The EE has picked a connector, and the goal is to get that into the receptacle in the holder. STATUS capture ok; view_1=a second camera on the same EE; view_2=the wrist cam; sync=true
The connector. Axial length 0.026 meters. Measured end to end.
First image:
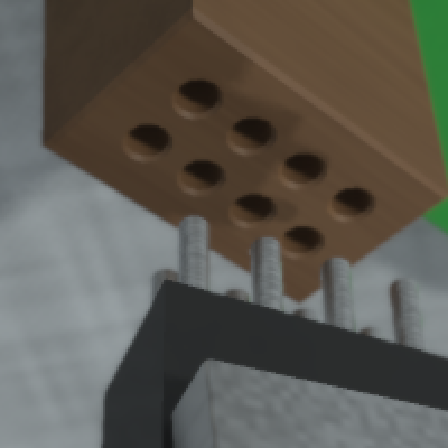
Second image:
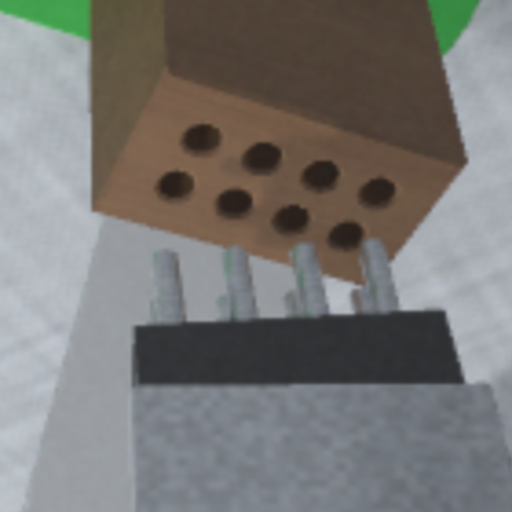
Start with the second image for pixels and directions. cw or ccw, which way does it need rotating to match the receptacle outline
cw
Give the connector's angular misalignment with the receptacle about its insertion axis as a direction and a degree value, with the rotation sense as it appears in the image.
anticlockwise 21 deg
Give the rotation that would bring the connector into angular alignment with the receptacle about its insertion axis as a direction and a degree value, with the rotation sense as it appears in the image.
clockwise 21 deg
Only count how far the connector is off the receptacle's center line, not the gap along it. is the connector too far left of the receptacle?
yes
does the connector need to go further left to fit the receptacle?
no
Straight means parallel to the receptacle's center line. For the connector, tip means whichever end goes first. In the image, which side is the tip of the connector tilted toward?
Left
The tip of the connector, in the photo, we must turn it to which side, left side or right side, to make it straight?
right
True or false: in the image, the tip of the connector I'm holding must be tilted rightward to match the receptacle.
True
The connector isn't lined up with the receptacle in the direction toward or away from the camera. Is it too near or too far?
Too near
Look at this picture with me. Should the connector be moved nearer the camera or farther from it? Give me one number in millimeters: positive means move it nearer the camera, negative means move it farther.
-0.6 mm
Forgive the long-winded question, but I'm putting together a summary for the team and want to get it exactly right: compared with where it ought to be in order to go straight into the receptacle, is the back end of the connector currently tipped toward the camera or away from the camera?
Away
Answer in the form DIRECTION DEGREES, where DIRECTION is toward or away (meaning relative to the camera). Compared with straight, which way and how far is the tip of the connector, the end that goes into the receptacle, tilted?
toward 2
